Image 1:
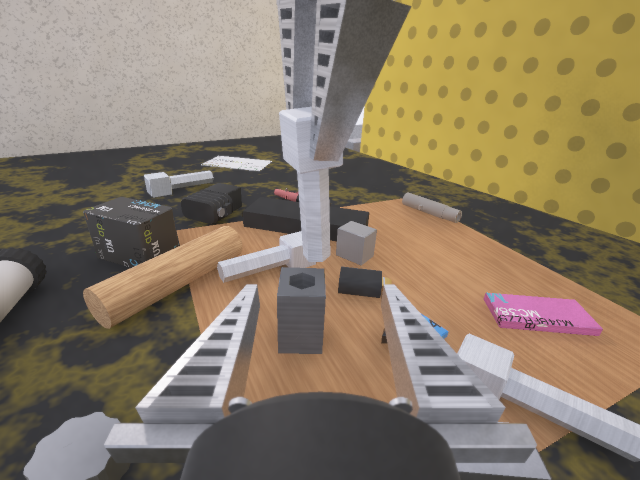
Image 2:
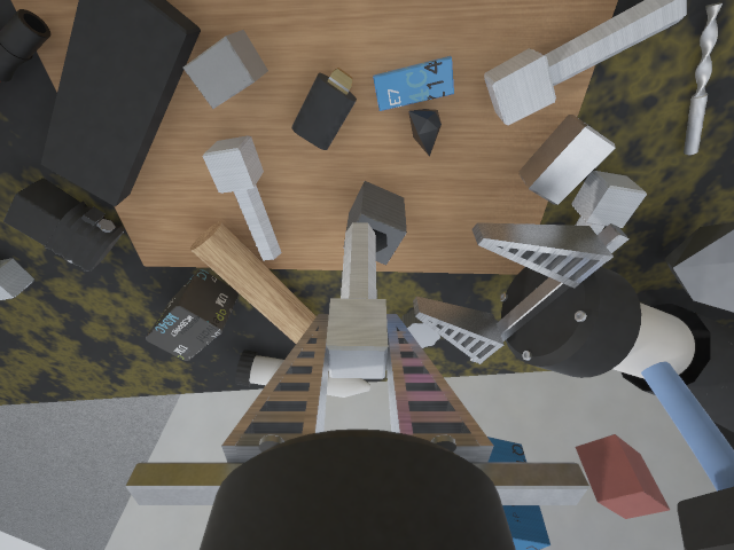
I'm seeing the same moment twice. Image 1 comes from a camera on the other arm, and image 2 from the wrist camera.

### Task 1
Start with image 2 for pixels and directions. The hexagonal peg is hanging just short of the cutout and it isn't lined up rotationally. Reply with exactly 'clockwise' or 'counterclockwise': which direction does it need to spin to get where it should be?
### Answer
clockwise

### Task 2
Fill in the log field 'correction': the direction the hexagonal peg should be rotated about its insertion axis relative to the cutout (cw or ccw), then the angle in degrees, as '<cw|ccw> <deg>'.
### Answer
cw 24

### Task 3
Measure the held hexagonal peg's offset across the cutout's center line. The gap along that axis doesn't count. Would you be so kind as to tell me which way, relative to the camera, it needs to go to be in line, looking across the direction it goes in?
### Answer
Away from the camera

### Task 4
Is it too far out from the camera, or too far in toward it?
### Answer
Too far in toward the camera, 10.1 mm.

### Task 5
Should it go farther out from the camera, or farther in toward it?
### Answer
Farther out from the camera, 10.1 mm.

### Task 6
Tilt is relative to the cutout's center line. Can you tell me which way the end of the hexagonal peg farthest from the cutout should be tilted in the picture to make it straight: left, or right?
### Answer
Left

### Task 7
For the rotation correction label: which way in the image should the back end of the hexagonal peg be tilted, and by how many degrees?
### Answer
Left, 3°

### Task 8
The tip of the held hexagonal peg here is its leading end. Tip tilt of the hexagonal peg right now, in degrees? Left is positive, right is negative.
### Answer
+3°

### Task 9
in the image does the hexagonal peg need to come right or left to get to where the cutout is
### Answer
right

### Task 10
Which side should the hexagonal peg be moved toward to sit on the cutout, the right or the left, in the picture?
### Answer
right

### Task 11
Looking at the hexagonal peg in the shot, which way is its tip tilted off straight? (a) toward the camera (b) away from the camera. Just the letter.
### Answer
a
